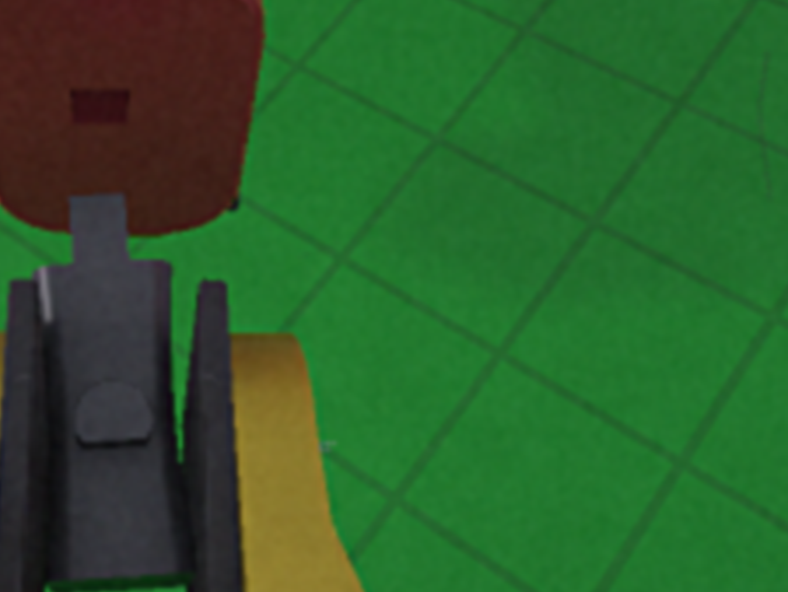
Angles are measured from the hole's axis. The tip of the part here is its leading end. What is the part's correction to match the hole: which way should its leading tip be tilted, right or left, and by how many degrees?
Right, 4.6 degrees
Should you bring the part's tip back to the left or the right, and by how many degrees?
The right, 4.6°
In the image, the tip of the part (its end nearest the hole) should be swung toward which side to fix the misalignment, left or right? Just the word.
right
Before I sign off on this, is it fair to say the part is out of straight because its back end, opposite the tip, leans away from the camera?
Yes
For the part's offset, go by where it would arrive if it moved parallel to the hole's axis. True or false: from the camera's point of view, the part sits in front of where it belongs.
True
